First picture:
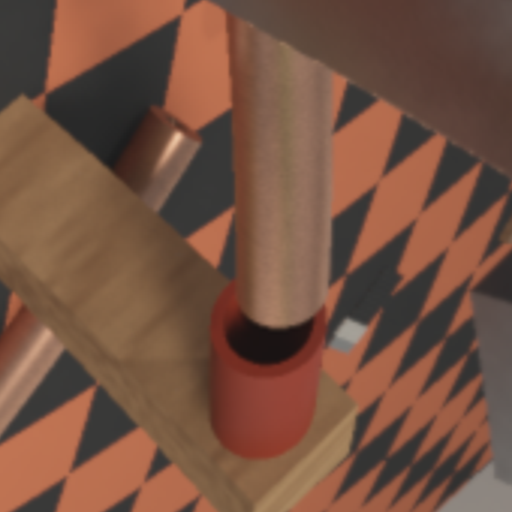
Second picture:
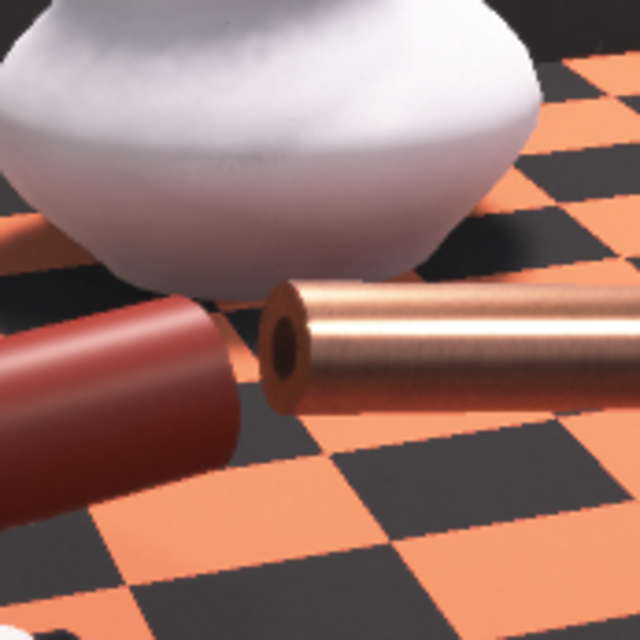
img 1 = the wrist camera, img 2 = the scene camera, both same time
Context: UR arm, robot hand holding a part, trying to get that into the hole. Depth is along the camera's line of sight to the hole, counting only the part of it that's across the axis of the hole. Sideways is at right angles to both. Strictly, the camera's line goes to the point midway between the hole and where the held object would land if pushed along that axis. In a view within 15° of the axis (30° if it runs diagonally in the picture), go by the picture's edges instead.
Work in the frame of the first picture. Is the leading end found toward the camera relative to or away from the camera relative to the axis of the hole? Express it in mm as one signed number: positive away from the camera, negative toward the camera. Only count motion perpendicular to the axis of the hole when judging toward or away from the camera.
-0.4

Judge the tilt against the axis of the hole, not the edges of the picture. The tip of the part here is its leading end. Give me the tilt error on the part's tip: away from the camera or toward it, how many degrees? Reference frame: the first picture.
Toward the camera, 14.1°
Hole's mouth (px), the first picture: [268, 321]
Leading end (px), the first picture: [282, 289]
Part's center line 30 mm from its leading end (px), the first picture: [282, 107]
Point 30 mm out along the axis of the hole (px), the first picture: [274, 198]
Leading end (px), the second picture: [283, 348]
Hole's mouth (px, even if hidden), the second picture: [193, 383]
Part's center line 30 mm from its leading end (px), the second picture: [566, 347]
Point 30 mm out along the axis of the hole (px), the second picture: [463, 313]
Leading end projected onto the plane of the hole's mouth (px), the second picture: [197, 371]
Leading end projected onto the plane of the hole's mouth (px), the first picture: [279, 323]

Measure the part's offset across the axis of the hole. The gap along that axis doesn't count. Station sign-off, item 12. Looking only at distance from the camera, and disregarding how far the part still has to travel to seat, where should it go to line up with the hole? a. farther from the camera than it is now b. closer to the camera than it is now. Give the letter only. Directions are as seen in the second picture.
a

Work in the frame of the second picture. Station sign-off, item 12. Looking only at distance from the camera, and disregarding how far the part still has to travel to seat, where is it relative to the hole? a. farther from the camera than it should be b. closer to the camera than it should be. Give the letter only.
b
